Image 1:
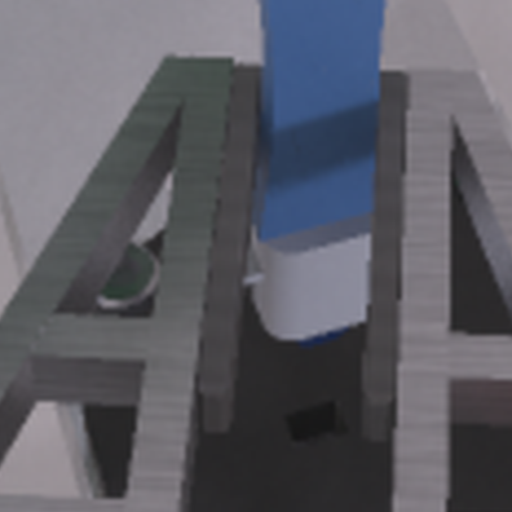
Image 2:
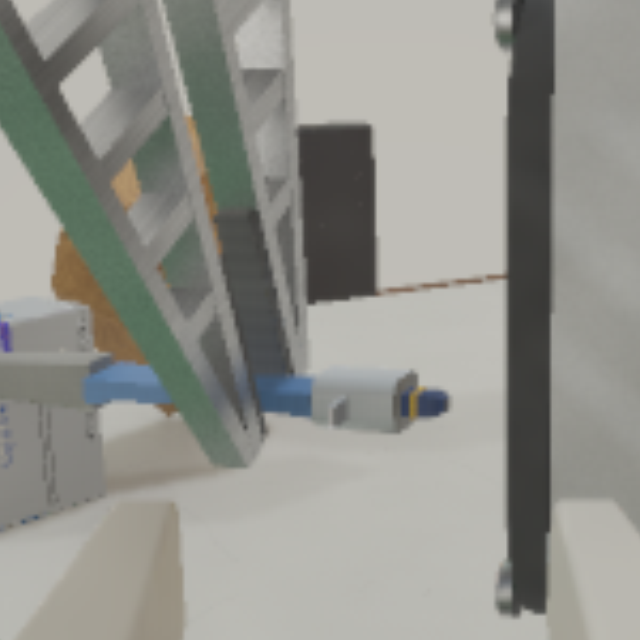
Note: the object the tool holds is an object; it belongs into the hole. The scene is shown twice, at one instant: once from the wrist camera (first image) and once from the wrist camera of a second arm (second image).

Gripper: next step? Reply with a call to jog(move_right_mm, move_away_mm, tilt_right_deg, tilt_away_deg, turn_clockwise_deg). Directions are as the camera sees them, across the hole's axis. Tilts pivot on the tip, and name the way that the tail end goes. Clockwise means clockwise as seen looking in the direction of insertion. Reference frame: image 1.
jog(0.0, -0.1, 0, 0, 0)
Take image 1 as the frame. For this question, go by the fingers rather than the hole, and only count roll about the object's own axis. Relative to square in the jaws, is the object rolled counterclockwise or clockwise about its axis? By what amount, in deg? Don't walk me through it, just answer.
Counterclockwise, 22°
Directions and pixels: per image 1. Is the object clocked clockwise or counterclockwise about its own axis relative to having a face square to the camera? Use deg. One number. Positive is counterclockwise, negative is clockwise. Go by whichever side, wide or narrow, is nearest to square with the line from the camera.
20
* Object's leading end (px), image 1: [317, 335]
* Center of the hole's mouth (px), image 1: [316, 423]
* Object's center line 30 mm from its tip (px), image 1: [322, 48]
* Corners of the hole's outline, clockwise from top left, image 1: [283, 415], [335, 399], [348, 432], [296, 448]
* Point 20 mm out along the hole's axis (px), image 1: [319, 263]
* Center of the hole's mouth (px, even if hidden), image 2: [547, 410]
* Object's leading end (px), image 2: [447, 404]
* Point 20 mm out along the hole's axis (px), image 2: [374, 398]
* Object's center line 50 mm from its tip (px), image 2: [53, 378]
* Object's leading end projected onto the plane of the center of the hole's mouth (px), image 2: [546, 411]
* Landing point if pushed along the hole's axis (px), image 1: [315, 422]
